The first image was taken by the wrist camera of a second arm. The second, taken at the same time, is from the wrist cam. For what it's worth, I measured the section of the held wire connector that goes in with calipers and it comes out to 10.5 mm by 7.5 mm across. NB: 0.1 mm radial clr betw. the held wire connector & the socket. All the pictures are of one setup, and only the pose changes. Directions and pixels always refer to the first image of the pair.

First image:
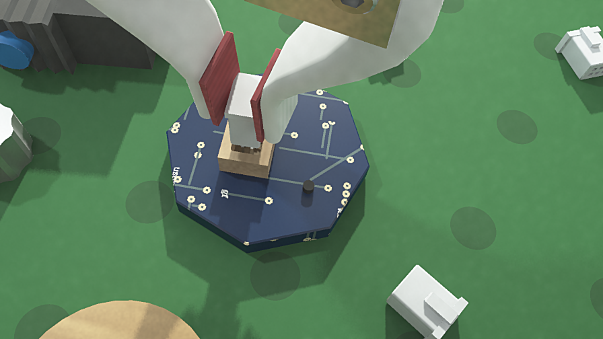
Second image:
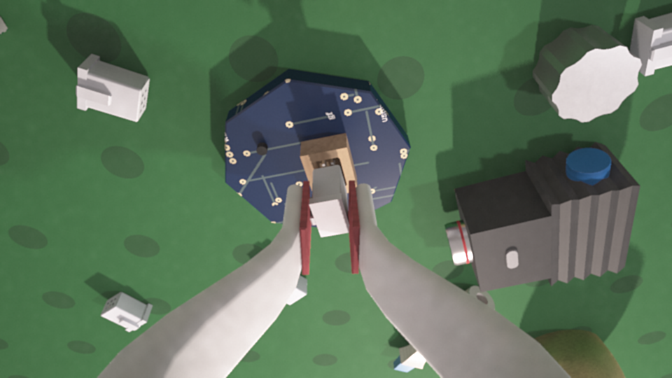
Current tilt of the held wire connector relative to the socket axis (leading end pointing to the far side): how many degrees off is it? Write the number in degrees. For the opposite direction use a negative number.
0

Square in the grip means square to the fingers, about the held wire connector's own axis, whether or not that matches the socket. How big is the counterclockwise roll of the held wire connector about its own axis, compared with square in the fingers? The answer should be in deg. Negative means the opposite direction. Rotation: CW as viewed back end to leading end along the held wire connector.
13

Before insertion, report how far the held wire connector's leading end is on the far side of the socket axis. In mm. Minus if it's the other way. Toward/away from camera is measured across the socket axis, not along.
0.0

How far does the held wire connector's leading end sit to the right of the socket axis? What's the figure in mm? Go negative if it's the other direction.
0.0
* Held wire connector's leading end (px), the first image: (248, 129)
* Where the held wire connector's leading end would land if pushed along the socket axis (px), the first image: (249, 135)

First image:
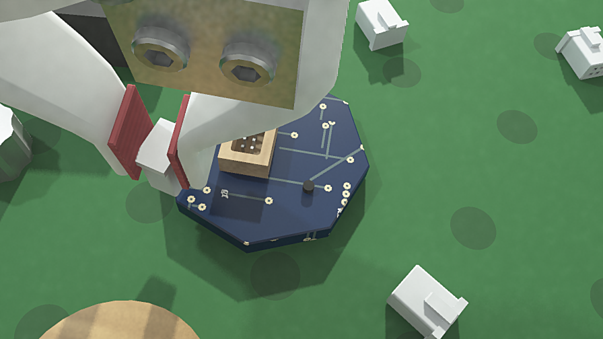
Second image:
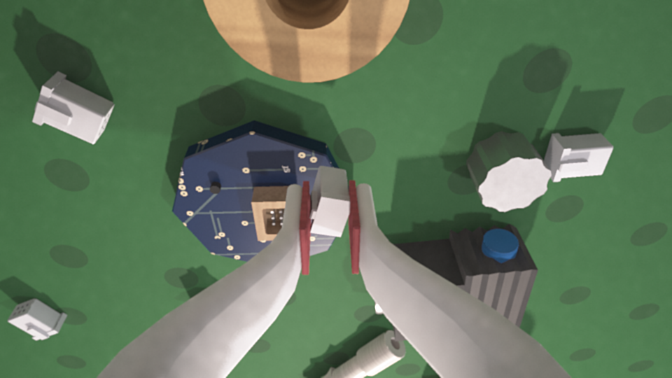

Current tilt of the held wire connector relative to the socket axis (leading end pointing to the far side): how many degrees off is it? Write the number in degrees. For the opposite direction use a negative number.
1

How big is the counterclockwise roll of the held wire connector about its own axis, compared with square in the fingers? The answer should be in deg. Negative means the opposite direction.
-15

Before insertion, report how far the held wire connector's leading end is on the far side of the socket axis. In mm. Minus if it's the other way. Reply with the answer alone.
-8.2

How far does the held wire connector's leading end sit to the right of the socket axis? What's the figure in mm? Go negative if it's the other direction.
-20.0
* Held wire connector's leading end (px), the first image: (174, 174)
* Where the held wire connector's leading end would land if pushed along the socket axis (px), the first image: (174, 175)

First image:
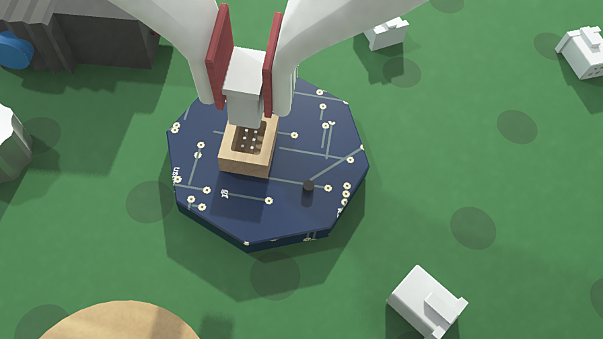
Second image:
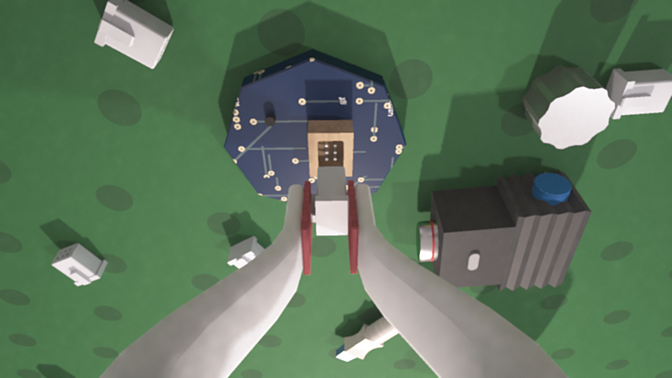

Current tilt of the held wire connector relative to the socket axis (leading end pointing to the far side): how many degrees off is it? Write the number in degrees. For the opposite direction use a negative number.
0

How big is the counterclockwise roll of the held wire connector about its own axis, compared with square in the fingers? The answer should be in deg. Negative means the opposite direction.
0

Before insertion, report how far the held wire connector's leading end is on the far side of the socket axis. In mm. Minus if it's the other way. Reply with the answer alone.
0.0

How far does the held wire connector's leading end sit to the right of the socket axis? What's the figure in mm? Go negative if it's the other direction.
0.0
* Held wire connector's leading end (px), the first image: (248, 109)
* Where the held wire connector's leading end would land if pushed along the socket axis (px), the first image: (249, 135)

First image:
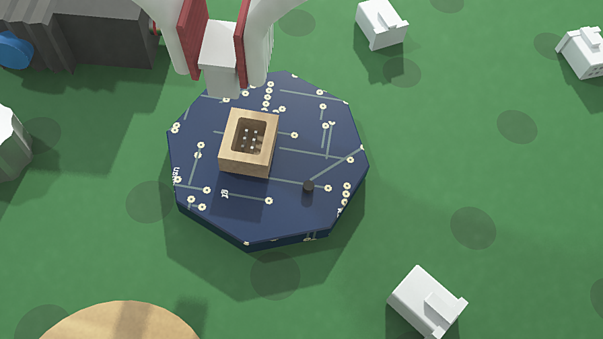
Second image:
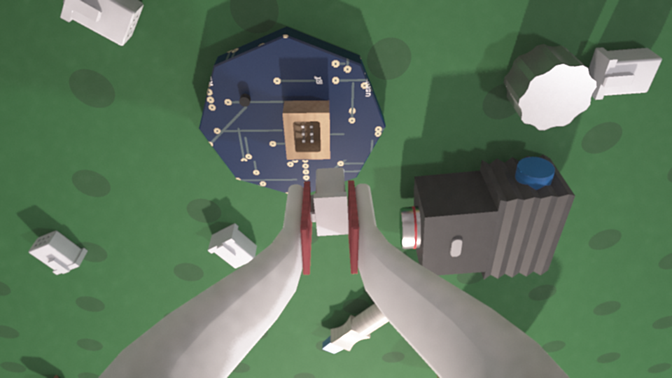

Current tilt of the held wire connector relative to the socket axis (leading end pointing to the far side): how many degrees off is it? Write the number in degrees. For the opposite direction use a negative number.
6

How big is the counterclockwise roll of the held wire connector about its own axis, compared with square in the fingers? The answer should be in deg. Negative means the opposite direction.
3

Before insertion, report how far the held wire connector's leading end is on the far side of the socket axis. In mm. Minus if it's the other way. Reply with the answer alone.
8.1

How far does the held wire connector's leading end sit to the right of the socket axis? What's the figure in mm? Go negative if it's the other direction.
-4.6
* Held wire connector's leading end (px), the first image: (226, 80)
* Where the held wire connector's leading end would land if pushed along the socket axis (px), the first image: (229, 111)
